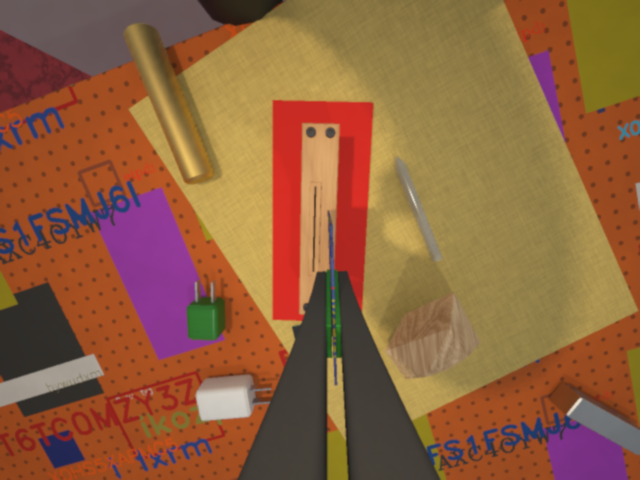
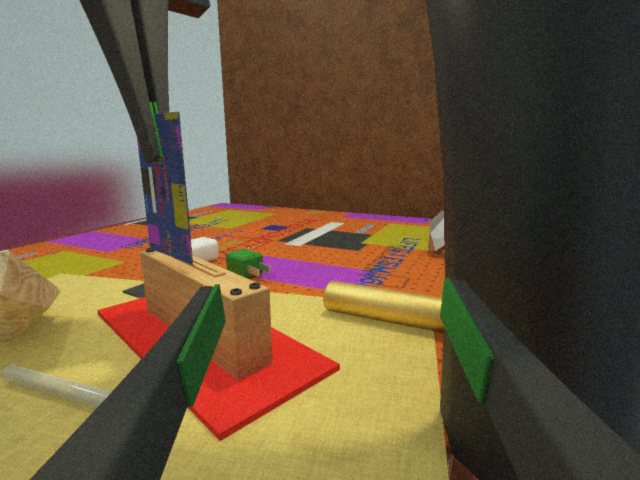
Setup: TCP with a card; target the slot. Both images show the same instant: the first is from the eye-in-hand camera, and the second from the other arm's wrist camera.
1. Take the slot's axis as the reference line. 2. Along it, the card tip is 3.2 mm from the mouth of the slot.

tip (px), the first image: [329, 253]
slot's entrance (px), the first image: [314, 230]
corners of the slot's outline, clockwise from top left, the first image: [314, 188], [316, 188], [314, 270], [312, 270]
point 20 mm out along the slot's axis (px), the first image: [313, 235]
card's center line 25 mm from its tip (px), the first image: [330, 262]
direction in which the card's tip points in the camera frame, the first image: [0.02, -0.16, 0.99]
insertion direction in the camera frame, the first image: [0.02, -0.16, 0.99]
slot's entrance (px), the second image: [195, 262]
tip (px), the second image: [170, 256]
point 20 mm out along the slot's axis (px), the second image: [192, 231]
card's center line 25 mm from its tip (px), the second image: [166, 217]
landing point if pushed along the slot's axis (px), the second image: [170, 261]
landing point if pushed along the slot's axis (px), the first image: [329, 252]
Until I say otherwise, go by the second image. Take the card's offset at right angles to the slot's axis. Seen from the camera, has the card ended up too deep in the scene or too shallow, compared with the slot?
Too deep
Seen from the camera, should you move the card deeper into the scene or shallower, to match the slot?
Shallower
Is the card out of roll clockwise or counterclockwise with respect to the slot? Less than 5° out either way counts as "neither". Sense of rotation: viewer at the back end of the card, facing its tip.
neither
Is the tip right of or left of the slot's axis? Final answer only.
left
